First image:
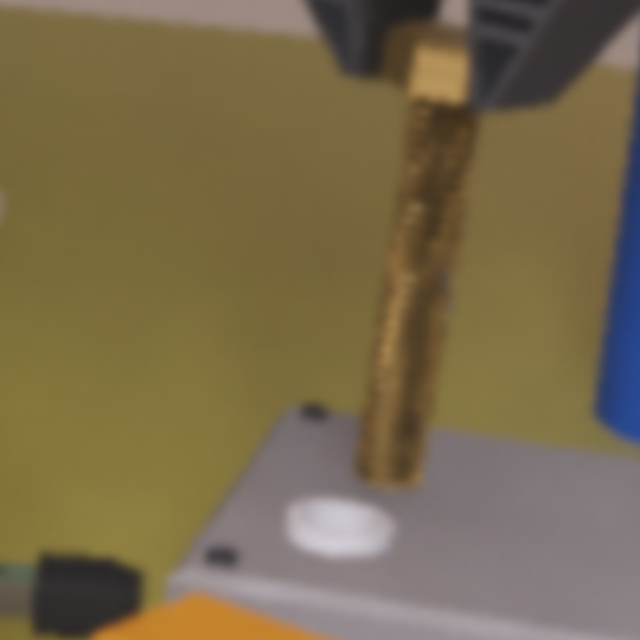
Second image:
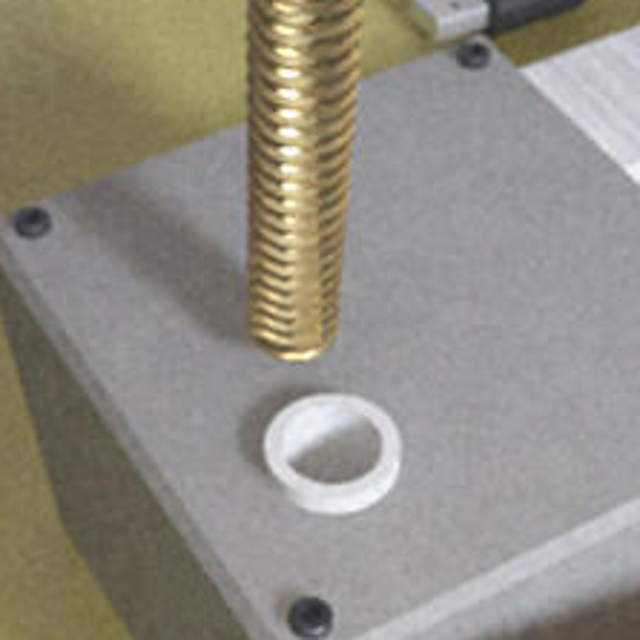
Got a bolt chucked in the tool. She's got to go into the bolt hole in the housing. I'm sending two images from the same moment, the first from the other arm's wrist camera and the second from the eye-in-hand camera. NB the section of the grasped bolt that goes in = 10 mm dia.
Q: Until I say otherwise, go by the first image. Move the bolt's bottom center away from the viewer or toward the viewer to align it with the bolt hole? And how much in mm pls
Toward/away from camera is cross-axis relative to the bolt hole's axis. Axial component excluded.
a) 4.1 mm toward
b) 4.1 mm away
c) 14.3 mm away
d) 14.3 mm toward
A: d

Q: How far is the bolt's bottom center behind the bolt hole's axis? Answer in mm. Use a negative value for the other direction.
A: 14.3

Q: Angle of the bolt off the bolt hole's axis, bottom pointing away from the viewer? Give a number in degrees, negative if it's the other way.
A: 2

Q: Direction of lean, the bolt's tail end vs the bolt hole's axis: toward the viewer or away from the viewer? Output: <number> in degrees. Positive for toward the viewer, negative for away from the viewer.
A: 2

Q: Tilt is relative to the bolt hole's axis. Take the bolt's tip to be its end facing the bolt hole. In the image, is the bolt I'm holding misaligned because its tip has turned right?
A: No

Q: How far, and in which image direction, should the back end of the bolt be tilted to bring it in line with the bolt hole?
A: 2° to the left

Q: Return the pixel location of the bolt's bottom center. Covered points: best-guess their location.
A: [387, 477]

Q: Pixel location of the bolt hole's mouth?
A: [340, 518]

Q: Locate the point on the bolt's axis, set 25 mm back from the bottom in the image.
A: [414, 303]

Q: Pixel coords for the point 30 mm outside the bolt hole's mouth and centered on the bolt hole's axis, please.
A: [365, 298]

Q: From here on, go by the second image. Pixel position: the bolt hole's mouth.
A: [332, 444]

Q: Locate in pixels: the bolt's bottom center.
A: [291, 330]

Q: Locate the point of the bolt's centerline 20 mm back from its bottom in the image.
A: [298, 168]

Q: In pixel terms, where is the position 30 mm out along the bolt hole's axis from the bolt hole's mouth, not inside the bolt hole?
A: [336, 195]

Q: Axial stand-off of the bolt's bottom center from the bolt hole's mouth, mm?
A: 1.5 mm

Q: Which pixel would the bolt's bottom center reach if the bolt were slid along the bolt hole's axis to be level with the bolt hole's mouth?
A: [292, 341]

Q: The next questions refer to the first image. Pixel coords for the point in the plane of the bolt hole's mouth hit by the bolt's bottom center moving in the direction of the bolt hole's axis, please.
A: [386, 488]

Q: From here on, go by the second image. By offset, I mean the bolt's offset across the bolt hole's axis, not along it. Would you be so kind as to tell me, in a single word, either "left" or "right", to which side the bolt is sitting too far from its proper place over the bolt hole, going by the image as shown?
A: left

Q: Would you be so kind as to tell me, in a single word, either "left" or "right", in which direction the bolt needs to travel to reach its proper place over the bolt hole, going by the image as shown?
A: right
